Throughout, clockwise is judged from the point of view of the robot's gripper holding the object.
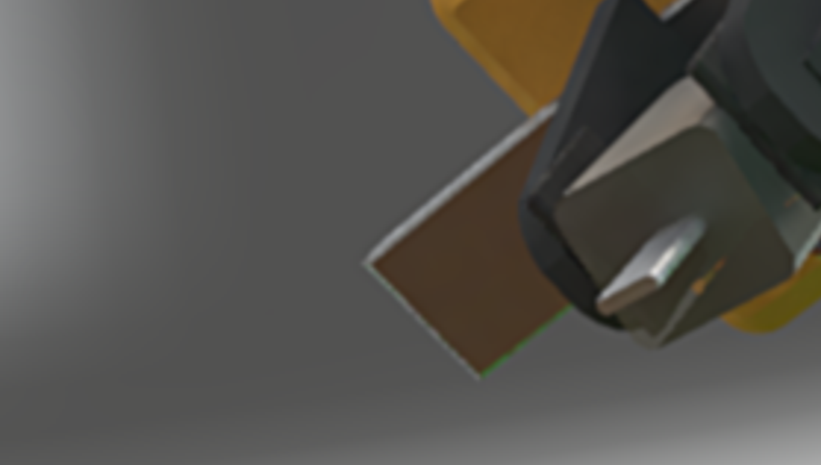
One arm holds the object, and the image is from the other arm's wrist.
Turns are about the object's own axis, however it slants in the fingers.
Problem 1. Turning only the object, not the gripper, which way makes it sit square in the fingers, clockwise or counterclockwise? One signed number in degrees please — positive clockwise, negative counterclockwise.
9
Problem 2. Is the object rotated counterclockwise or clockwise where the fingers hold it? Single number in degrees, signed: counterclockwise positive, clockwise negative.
9
